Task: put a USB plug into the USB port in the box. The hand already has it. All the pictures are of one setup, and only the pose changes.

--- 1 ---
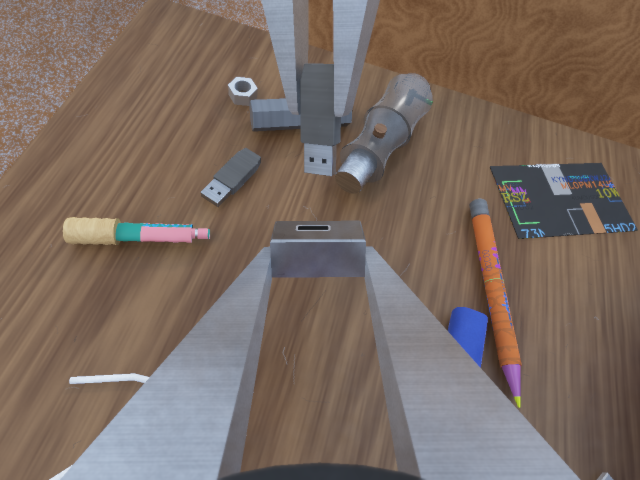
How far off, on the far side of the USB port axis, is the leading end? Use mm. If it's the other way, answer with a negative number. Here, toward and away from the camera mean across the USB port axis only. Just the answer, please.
1.2

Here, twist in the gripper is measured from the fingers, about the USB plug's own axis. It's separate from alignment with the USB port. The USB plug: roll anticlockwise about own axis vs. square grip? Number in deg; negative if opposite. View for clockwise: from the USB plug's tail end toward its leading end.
0

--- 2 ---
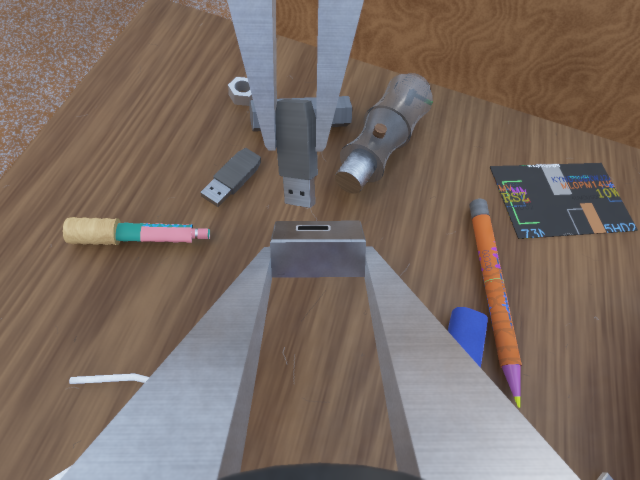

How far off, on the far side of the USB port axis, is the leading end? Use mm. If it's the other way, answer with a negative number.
-0.5

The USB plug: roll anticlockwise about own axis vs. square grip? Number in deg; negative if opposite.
-27

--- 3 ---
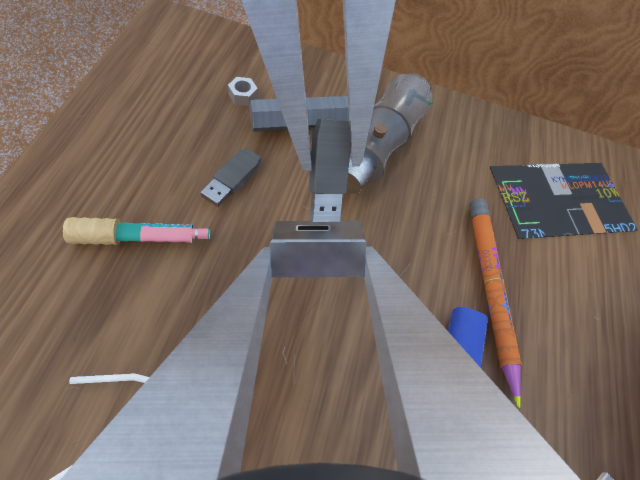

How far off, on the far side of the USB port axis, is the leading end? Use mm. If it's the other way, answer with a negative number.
0.2

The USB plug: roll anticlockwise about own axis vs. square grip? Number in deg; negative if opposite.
21

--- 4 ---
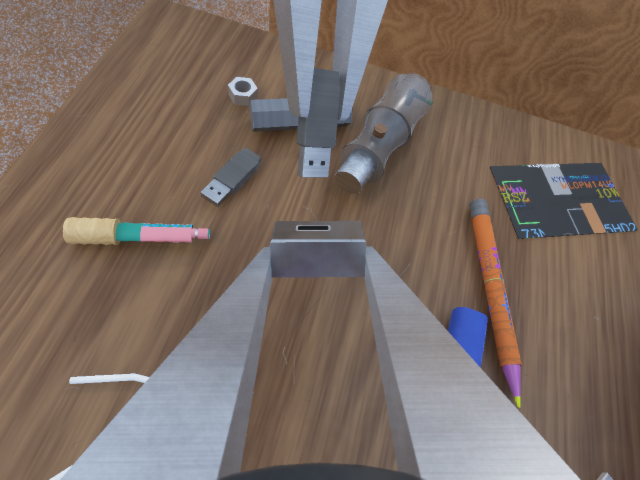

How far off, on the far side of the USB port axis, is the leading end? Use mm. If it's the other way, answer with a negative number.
2.7

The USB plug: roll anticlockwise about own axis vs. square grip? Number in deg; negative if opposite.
0

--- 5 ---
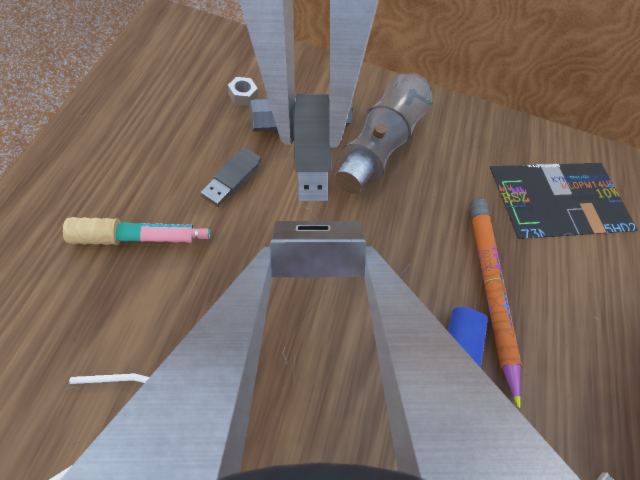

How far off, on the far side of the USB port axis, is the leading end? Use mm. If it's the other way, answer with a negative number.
0.1

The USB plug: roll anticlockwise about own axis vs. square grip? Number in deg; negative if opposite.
10
